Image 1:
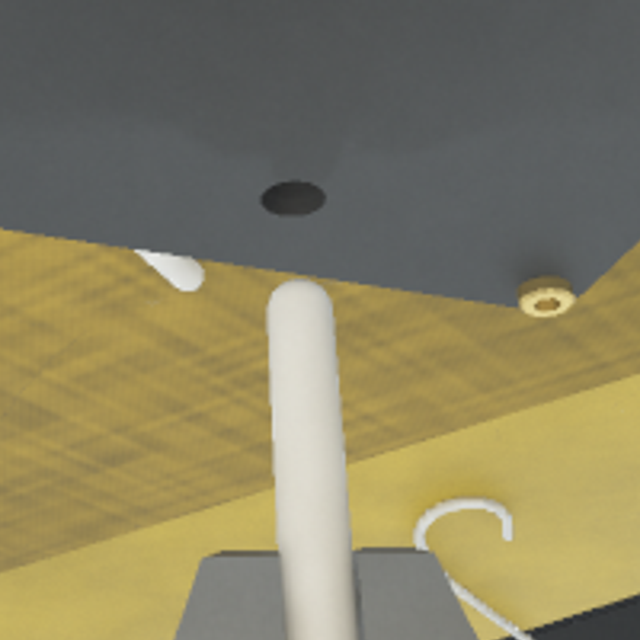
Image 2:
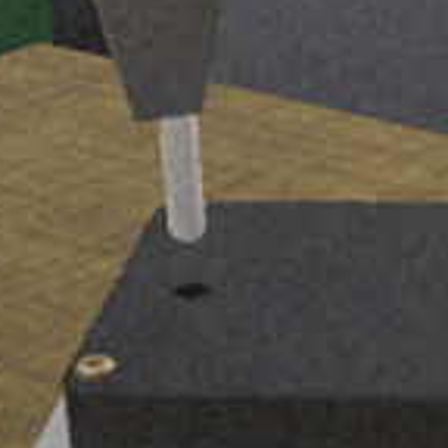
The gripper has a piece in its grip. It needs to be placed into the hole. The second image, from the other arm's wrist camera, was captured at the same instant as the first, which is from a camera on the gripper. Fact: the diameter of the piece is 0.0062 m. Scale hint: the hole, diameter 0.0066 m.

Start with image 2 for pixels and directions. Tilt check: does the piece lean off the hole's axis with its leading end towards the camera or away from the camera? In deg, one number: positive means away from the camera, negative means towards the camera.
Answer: 0
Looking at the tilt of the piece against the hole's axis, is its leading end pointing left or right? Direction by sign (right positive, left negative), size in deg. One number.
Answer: 1
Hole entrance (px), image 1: (293, 199)
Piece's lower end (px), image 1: (298, 283)
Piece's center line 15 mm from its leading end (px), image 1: (308, 440)
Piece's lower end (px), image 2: (188, 240)
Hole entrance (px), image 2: (191, 290)
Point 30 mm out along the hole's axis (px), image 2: (179, 124)
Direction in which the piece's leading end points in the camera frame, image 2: [0.06, 0.89, 0.45]
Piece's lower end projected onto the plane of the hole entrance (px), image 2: (191, 290)
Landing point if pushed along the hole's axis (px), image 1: (293, 199)
